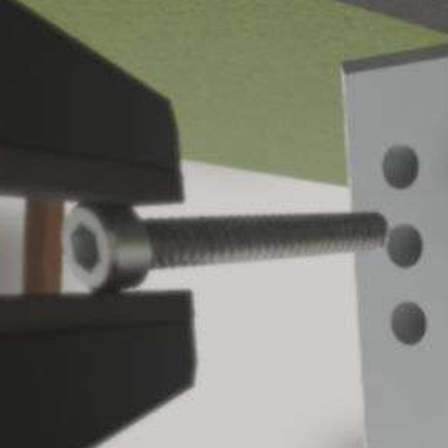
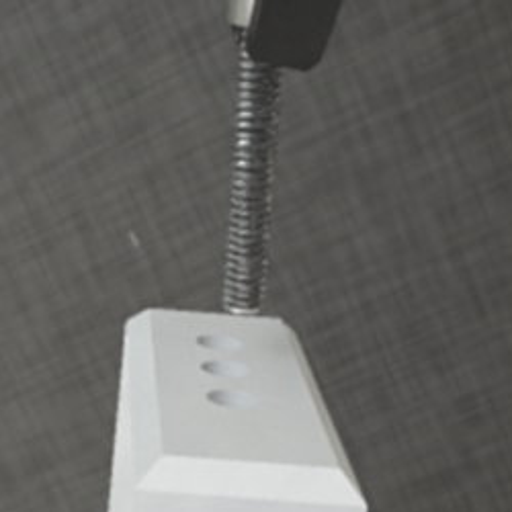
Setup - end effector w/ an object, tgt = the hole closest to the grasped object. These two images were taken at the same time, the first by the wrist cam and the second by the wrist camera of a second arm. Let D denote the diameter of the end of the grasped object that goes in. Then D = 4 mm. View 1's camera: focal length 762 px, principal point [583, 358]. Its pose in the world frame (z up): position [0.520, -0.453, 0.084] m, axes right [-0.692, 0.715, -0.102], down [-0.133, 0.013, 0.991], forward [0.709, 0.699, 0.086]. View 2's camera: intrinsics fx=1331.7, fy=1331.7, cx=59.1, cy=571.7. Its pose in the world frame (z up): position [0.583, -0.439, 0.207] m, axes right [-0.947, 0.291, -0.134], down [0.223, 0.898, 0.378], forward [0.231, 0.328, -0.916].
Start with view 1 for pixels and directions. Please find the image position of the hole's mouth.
[404, 245]
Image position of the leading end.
[376, 230]
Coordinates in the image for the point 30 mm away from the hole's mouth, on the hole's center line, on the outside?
[143, 236]
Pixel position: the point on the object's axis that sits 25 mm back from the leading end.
[129, 245]
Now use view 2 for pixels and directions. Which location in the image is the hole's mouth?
[225, 368]
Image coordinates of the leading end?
[243, 307]
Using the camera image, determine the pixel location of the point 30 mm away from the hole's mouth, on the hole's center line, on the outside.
[269, 34]
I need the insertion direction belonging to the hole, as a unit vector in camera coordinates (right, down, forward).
[-0.07, 0.89, 0.46]
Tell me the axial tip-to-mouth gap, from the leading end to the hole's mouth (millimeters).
6 mm
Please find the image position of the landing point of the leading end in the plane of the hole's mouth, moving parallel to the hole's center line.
[235, 365]
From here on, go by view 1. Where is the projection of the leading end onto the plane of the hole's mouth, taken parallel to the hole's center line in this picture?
[411, 233]
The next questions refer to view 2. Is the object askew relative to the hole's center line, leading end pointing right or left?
Right
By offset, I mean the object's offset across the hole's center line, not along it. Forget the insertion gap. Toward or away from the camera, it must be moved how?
Toward the camera
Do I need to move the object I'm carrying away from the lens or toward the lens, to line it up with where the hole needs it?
I need to move it toward the lens.
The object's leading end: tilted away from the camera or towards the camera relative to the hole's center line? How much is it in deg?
Away, 4.9°
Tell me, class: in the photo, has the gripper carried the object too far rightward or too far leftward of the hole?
It has carried it too far rightward.
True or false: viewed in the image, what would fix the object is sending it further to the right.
False
